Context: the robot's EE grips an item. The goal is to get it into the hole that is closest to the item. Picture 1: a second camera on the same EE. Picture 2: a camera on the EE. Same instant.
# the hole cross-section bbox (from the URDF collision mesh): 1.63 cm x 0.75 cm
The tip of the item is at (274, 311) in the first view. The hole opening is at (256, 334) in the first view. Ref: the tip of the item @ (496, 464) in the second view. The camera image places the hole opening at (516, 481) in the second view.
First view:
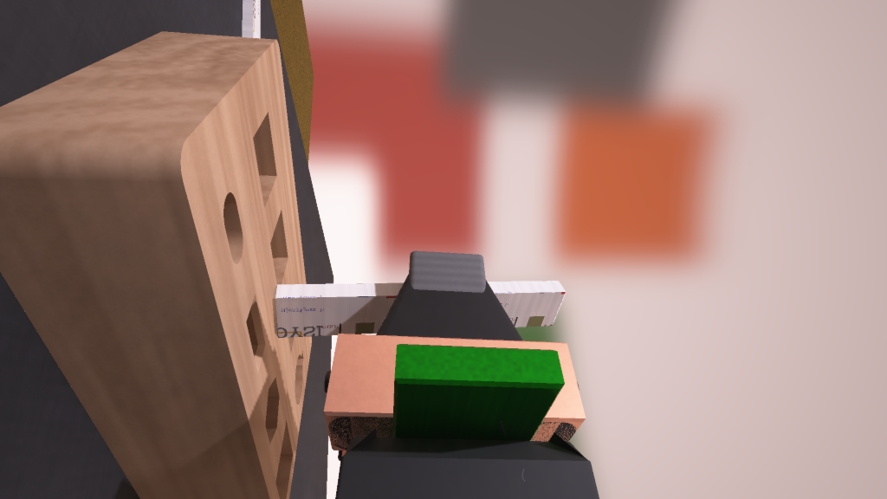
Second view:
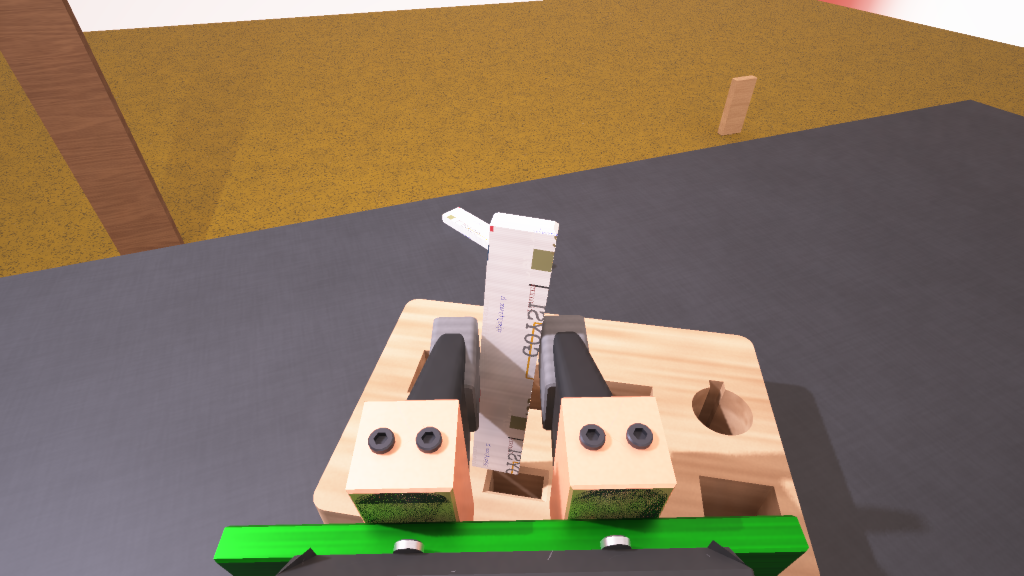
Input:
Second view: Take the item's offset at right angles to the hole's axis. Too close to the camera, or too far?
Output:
Too far.

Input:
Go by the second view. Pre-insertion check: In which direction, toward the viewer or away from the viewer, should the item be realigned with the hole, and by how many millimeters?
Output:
Toward the viewer, 2.5 mm

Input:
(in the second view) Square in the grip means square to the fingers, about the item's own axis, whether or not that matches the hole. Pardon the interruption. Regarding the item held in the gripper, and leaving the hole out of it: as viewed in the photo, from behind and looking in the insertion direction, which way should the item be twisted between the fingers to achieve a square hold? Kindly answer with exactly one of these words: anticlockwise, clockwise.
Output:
anticlockwise

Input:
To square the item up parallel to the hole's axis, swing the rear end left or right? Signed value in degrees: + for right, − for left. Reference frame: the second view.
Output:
-5

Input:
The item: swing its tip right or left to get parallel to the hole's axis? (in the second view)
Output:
Right

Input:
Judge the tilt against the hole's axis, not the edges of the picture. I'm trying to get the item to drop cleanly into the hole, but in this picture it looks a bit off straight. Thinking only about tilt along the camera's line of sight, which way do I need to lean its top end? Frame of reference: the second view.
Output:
Toward the camera

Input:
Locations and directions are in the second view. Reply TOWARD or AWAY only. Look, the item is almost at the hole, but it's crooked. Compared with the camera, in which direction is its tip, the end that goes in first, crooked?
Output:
TOWARD

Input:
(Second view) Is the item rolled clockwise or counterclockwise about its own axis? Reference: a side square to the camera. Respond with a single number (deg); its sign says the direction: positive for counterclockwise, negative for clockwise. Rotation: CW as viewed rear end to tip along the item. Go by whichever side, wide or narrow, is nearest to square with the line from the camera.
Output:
-5
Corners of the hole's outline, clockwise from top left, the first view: (254, 301), (263, 344), (258, 365), (248, 322)
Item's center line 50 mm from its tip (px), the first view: (454, 306)
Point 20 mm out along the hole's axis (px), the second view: (517, 443)
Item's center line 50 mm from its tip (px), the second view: (510, 341)
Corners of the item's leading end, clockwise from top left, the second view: (477, 456), (516, 463), (515, 473), (475, 465)
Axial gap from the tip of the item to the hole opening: 5.1 mm
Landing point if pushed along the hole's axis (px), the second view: (496, 473)
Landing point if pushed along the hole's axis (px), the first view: (253, 312)
